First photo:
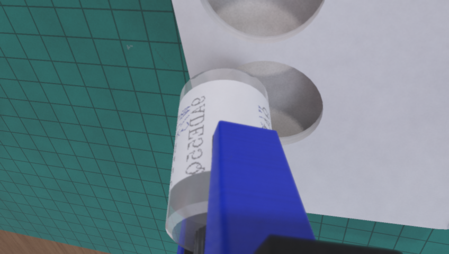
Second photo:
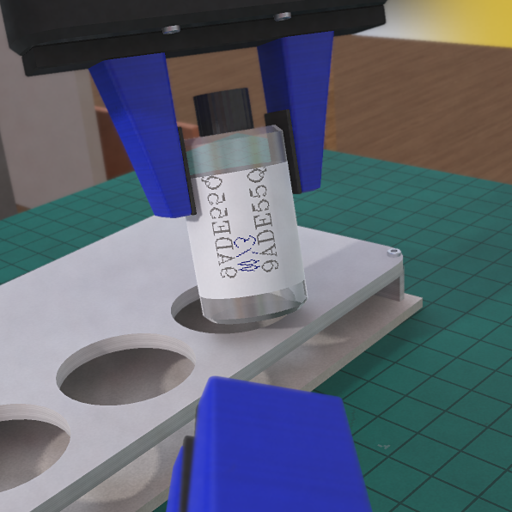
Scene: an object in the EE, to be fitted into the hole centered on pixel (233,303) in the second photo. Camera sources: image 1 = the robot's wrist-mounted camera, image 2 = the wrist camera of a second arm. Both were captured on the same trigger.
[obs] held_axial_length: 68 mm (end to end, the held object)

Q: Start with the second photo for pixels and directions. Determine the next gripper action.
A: Swing the object's tail end 4° right and 15° toward the camera, pivoting on its leading end. Move the object 7.2 mm left and 15.8 mm away from the camera. Then push it straight in.
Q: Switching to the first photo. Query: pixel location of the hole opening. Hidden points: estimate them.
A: [268, 107]
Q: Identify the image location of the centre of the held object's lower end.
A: [224, 98]
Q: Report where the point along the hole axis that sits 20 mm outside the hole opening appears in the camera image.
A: [259, 141]
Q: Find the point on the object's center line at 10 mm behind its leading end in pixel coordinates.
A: [224, 117]
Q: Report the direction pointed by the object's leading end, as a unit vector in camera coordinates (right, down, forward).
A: [0.00, -0.75, 0.66]
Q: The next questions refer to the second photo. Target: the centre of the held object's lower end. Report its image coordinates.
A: [256, 311]
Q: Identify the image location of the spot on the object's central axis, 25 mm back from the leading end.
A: [243, 233]
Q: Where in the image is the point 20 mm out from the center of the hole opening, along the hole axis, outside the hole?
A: [227, 248]
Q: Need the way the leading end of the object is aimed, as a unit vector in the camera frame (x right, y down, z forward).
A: [0.16, 0.97, 0.21]
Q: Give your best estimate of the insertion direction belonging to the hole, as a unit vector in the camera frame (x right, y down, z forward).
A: [0.08, 0.88, 0.46]
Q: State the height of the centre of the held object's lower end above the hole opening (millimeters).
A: 4.2
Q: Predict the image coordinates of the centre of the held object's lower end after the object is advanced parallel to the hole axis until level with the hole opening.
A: [257, 323]
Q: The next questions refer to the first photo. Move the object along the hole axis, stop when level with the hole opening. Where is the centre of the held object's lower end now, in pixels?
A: [226, 91]
